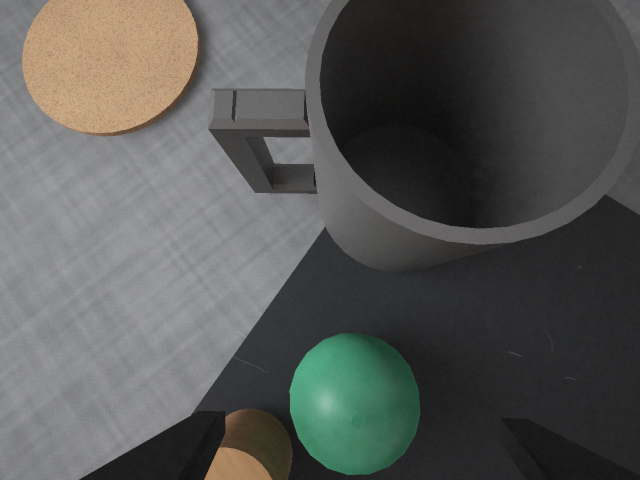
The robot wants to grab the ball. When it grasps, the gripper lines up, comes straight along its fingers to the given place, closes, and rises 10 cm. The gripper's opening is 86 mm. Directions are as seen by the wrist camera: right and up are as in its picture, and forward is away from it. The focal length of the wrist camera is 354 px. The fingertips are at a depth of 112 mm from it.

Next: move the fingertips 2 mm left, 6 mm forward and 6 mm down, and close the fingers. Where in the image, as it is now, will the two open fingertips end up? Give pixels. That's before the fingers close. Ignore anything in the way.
(226, 429) and (483, 436)

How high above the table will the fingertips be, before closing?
46 mm

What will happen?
It slips out of the fingers as they lift.
